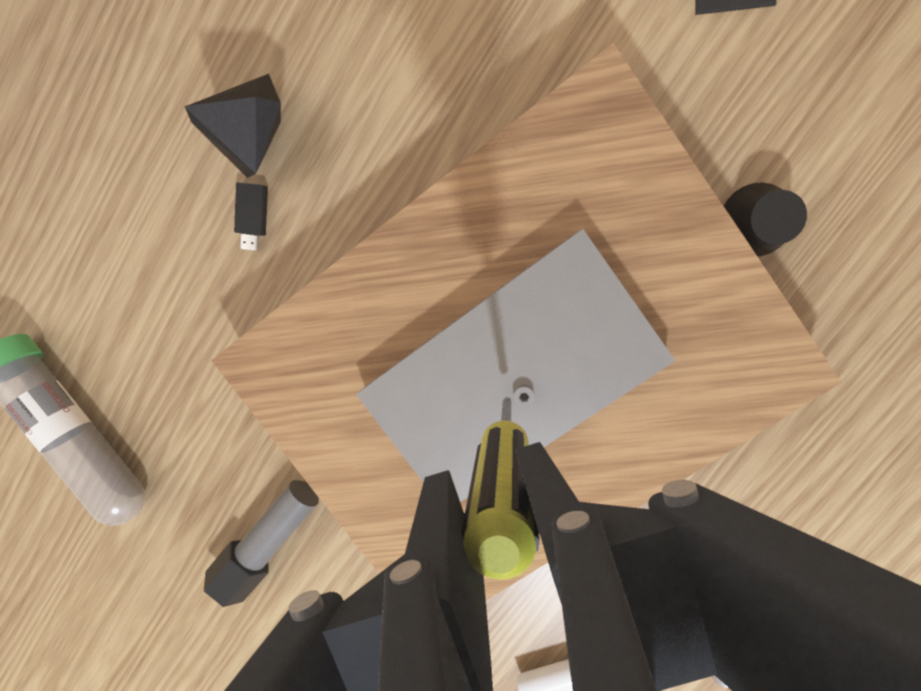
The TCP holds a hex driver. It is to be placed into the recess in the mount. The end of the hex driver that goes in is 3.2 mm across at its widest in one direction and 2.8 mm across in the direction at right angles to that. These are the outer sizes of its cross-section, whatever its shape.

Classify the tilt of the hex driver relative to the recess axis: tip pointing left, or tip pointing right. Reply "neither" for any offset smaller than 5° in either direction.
neither
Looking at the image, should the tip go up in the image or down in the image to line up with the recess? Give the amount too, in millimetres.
0.4 mm down
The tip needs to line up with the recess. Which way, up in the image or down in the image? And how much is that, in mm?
0.4 mm down
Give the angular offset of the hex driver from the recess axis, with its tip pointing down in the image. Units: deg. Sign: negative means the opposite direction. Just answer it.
0
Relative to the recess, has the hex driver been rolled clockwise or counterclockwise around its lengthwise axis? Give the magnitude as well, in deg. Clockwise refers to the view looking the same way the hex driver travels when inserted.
Unclear from this view: somewhere between 42° clockwise and 14° clockwise. A closer look or another angle would help.
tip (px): (507, 400)
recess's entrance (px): (524, 397)
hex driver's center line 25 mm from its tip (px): (506, 421)
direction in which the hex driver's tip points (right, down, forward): [0.09, -0.17, 0.98]
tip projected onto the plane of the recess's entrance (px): (507, 395)
